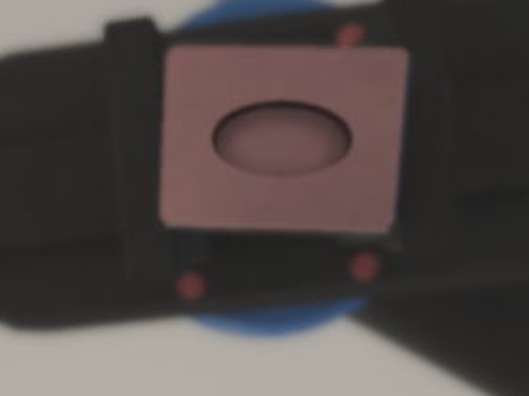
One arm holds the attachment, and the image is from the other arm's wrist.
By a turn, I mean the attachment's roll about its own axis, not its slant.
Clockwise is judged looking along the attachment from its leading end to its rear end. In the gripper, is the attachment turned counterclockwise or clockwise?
Clockwise
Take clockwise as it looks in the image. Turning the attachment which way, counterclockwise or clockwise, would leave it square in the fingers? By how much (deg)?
8° counterclockwise
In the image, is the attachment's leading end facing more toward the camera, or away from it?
Toward
